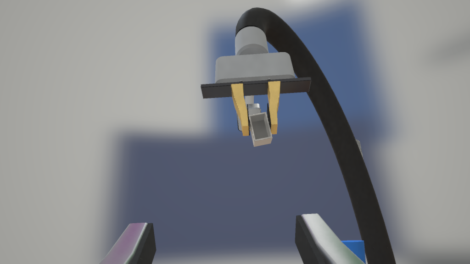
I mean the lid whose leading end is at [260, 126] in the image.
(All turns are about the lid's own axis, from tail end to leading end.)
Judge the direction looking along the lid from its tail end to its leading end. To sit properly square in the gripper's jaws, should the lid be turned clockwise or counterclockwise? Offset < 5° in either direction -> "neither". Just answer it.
Counterclockwise
